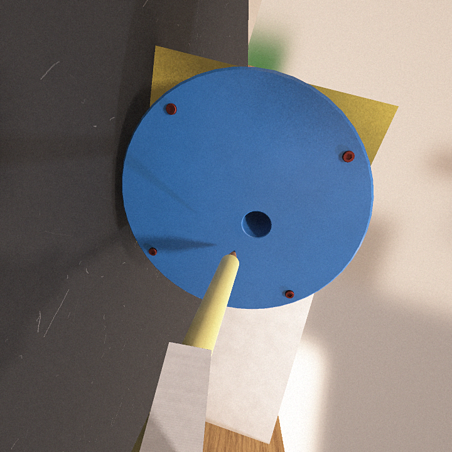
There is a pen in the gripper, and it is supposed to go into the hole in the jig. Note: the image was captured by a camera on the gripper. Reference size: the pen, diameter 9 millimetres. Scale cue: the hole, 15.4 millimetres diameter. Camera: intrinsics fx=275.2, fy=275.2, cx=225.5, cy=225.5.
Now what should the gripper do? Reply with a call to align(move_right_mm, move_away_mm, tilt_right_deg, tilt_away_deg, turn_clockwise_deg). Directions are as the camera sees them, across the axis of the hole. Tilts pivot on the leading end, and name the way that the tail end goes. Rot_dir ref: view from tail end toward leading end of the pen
align(7.2, -14.3, 1, 7, 0)
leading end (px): x=234, y=251
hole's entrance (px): x=256, y=224
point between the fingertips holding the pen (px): x=181, y=382
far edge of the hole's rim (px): x=252, y=237
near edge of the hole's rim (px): x=260, y=212
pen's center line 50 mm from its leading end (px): x=214, y=303
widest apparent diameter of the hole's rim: 29 px
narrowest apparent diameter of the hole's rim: 26 px
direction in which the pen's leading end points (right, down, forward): [0.17, -0.29, 0.94]
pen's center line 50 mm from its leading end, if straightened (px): x=212, y=316
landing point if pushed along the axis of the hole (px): x=237, y=243
